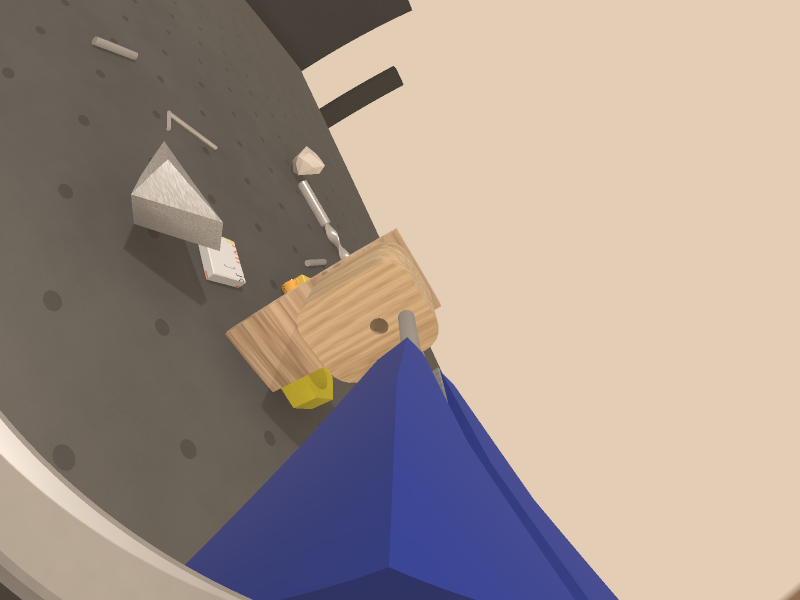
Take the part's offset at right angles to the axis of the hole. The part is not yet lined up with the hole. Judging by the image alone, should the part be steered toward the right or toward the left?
Toward the left
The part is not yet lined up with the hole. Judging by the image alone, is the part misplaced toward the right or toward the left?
Toward the right
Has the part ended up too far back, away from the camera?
No
